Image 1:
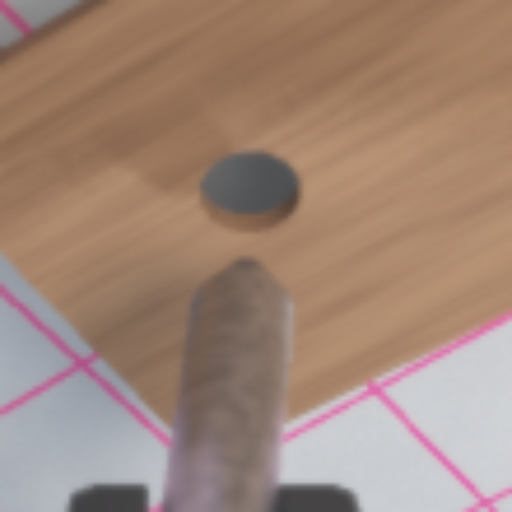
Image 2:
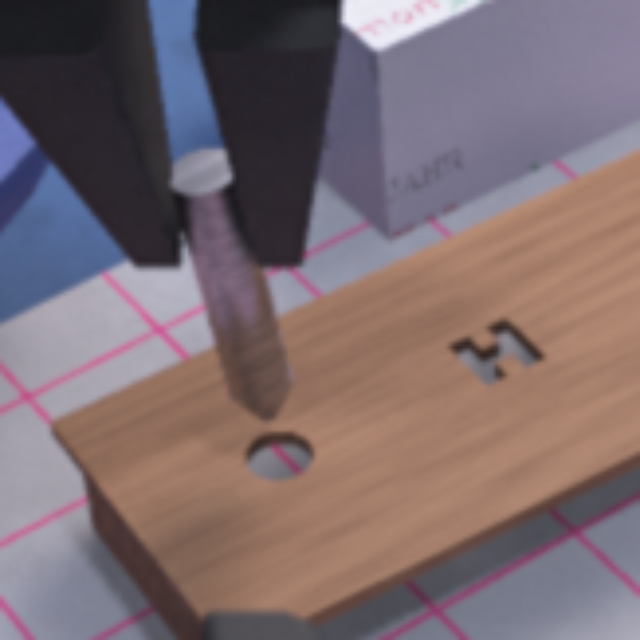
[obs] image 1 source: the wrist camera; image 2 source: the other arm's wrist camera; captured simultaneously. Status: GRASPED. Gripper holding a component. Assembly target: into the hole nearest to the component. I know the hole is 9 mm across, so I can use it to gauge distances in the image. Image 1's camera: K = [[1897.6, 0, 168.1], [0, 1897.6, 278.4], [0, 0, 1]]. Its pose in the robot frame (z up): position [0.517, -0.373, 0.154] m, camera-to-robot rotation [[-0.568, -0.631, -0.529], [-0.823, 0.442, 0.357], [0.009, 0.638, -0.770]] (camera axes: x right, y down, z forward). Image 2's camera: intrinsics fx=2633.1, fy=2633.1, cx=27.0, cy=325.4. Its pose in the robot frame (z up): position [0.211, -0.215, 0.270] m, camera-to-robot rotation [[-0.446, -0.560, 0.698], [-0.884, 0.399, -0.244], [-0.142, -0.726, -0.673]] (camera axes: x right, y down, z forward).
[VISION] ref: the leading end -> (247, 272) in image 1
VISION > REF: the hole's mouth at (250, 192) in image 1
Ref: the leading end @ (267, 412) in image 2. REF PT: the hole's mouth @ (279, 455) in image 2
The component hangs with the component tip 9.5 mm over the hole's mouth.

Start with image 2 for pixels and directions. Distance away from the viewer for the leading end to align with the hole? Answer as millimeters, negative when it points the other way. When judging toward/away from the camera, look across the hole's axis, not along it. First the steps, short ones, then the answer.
Image 2: leading end at (267, 412), hole at (279, 455)
Image 1: leading end at (247, 272), hole at (250, 192)
Let g be the gap along the axis, d the offset away from image 2's camera, and s the offset to the right in image 2
s ≈ -0.8 mm
In image 2 it looks 5.7 mm out along the axis: 0.7 g + 0.72 d = 5.7
In image 1 it looks 6.8 mm out along the axis: 0.6 g - 0.8 d - 0.05 s = 6.8
Solving: g = 9.5 mm, d = -1.3 mm
Answer: 1.3

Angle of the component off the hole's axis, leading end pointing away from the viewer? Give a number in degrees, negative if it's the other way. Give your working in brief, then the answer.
If it were straight, the component would be seen about 45° from end-on
It's seen about 48° from end-on
Its back end leans 48 - 45 = 3° away from the viewer, so its leading end points toward the viewer
Answer: -3

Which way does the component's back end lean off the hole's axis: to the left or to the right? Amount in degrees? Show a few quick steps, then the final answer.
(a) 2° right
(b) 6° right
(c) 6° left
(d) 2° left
Leading end at (267, 412)
30 mm back along its center line: (220, 236)
If it were straight, that would be at (248, 238)
The difference has a component of 27.0 px to the left
At about 8.26 px/mm, that's 27.0 / 8.26 = 3.3 mm
Its back end leans asin(3.3 / 30) = 6° that way, so its leading end points to the right
Answer: c
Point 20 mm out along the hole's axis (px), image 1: (260, 342)
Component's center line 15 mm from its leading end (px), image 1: (233, 388)
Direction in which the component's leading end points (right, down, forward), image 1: [0.11, -0.61, 0.78]
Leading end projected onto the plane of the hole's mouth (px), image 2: (273, 463)
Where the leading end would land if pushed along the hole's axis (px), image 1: (242, 205)

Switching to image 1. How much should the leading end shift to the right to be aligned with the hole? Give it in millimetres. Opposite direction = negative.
0.7

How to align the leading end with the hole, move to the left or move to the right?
Right
